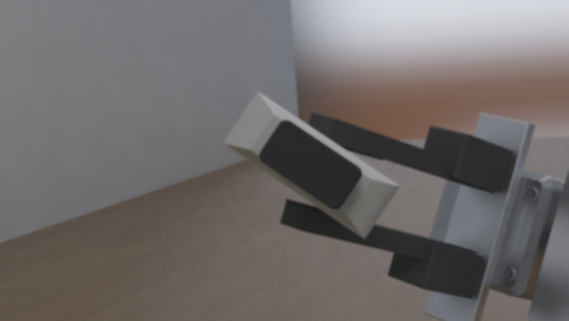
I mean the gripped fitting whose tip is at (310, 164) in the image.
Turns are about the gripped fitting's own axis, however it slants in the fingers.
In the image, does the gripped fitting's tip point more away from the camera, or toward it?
toward
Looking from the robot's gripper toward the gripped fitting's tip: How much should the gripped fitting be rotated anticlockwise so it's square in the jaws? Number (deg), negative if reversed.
-18
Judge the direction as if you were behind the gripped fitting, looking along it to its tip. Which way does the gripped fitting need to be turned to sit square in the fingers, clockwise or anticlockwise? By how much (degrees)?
clockwise, 18 degrees
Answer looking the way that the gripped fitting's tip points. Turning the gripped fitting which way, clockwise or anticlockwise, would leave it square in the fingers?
clockwise
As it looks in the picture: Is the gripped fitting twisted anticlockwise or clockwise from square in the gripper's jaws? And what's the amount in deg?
clockwise, 18 degrees
